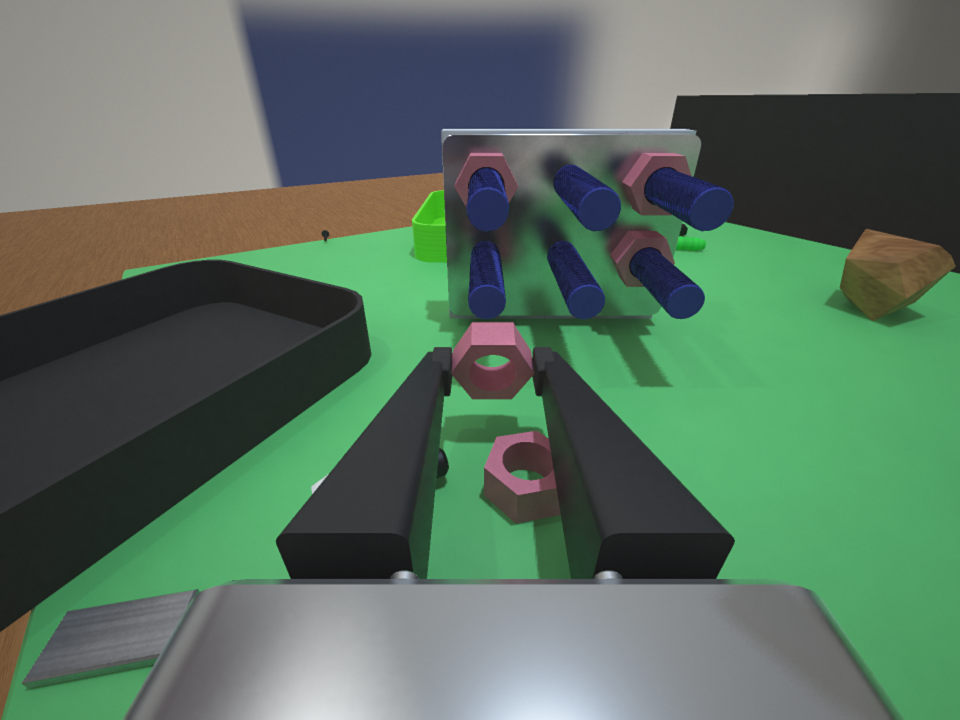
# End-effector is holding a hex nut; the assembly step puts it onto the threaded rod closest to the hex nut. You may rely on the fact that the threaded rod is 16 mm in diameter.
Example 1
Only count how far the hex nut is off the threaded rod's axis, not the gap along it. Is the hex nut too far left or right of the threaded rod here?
right
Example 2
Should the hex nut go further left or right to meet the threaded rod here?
left
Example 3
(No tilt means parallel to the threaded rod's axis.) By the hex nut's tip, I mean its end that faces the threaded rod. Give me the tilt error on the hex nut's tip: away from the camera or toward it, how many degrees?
Toward the camera, 7°
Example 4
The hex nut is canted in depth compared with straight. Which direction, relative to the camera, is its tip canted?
Toward the camera
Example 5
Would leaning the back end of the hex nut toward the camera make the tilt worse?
No
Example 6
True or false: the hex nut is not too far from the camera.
False
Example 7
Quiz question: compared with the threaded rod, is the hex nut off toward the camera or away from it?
Away from it
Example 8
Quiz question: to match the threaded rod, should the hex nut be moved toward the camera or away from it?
Toward it
